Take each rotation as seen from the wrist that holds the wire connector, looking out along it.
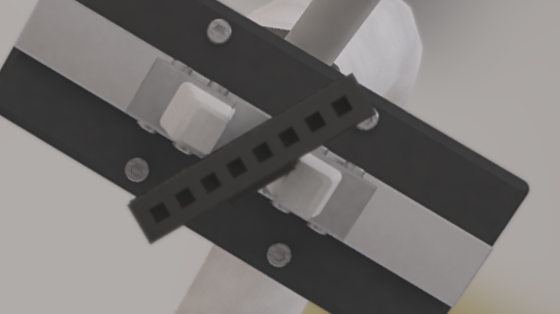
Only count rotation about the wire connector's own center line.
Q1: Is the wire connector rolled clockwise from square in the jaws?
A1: No
